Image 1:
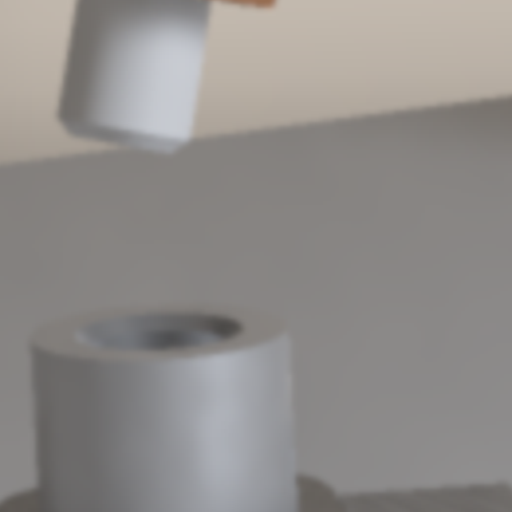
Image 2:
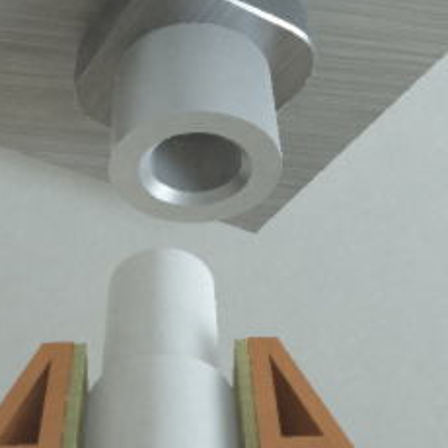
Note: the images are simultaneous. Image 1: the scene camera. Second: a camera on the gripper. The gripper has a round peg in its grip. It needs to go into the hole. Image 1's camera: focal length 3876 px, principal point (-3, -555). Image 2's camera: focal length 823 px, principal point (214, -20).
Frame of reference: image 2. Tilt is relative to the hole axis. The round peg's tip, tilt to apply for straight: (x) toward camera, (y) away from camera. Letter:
x
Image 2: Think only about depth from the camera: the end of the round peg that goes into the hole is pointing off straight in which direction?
Away from the camera
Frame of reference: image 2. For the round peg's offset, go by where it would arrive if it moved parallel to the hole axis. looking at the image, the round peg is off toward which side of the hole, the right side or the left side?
the left side
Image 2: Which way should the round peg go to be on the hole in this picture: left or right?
right
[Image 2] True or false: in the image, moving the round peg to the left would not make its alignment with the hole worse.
False
